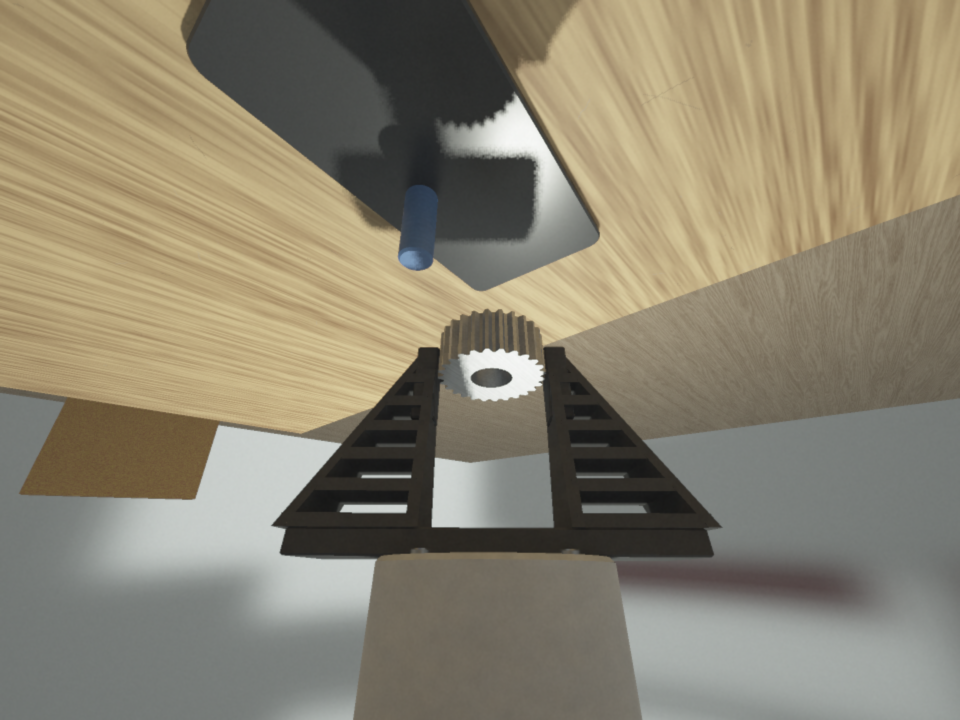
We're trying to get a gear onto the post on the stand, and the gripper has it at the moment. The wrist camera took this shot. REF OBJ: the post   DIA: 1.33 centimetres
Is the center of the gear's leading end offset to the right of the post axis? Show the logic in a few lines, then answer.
Leading end at (491, 341), post at (415, 261)
Gap along the axis ≈ 32.1 mm
Pushed straight on, it lands at (490, 266)
Its miss has a component of 75.1 px right
Scale that way ≈ 2.64 px/mm
Offset = 75.1 / 2.64 = 28.4 mm
Answer: yes
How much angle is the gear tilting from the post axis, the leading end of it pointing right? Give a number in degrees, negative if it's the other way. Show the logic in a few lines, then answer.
Leading end at (491, 341)
10 mm back along its center line: (491, 365)
If it were straight, that would be at (491, 367)
The difference has a component of 0.4 px left
At about 2.99 px/mm, that's 0.4 / 2.99 = 0.1 mm
Its back end leans asin(0.1 / 10) = 1° that way, so its leading end points right
Answer: +1
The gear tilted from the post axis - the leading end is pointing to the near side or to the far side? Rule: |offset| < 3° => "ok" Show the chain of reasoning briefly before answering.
If it were straight, the gear would be seen about 63° from end-on
It's seen about 55° from end-on
Its back end leans 63 - 55 = 8° to the near side, so its leading end points to the far side
Answer: far side
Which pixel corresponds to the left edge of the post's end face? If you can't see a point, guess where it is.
(400, 260)
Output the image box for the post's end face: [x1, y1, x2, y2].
[400, 250, 430, 270]
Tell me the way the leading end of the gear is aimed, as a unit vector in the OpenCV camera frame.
[0.00, -0.85, 0.52]
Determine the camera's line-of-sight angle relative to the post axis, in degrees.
51
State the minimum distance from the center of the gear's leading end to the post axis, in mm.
28.4
